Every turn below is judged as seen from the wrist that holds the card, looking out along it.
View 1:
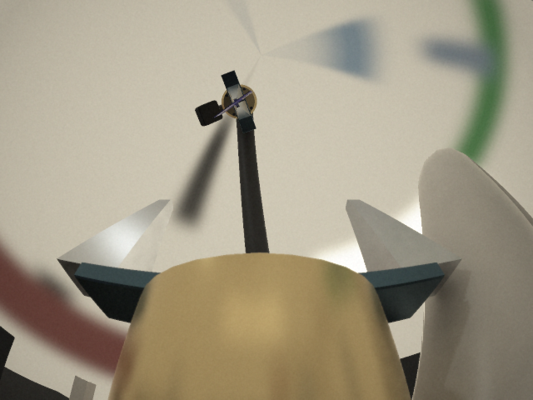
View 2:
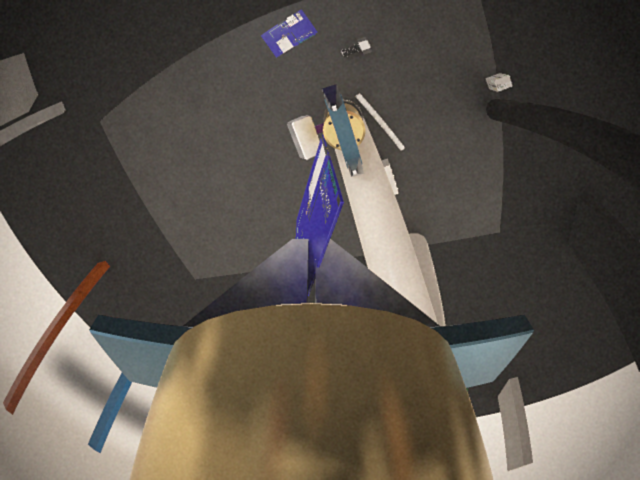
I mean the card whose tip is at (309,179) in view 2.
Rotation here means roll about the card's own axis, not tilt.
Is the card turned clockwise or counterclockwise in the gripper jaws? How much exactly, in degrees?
clockwise, 16 degrees
